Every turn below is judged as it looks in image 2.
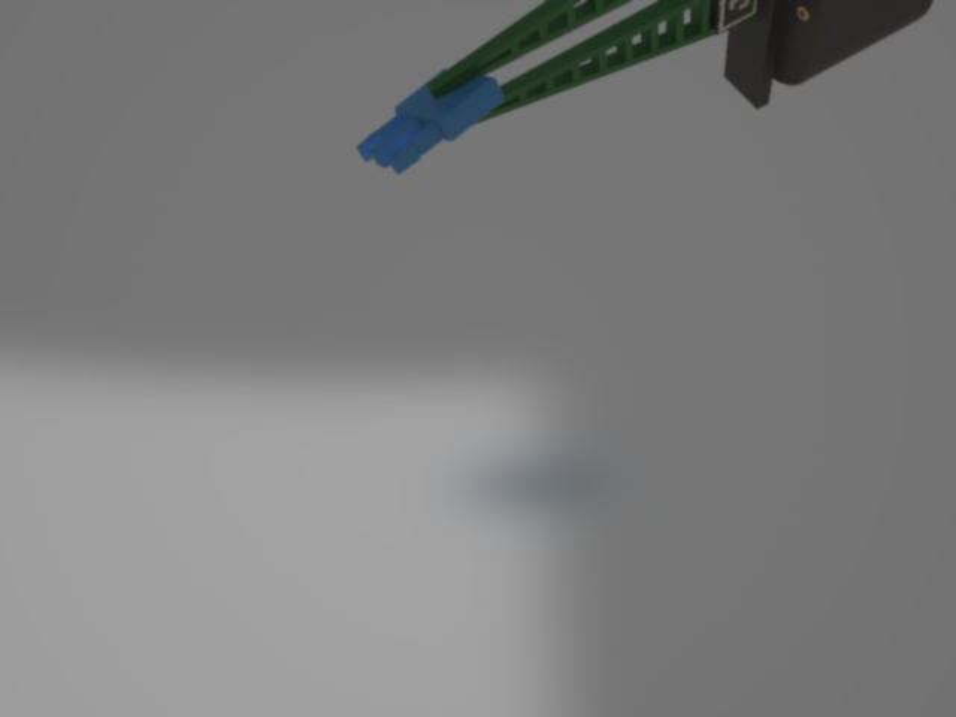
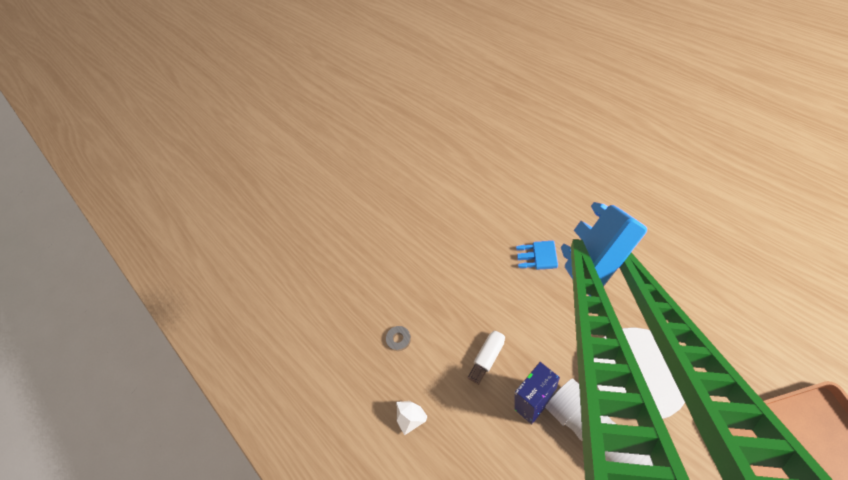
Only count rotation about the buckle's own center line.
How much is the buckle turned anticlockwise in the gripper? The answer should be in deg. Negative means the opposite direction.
-26

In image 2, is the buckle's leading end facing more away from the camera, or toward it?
Away

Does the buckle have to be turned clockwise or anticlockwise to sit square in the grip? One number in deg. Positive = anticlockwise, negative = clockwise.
+26
